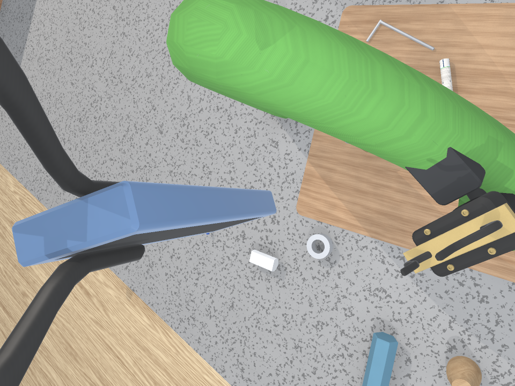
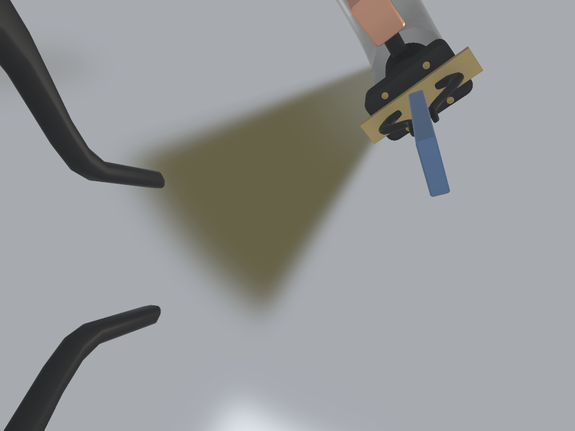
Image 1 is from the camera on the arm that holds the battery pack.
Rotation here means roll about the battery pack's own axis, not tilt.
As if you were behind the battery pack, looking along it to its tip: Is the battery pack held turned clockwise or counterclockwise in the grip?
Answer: counterclockwise
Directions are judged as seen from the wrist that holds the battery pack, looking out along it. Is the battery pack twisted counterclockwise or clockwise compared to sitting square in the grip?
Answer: counterclockwise
